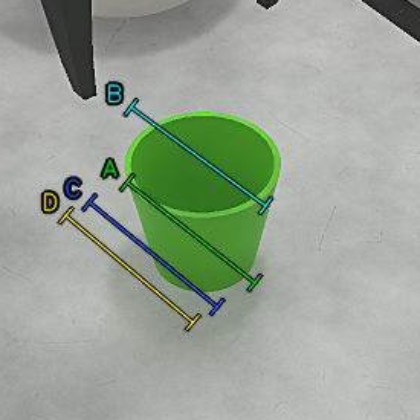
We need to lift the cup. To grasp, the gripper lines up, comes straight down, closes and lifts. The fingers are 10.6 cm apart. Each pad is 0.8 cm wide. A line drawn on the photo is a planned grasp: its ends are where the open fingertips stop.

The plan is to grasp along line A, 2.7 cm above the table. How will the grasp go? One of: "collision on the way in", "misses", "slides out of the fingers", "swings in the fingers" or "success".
success
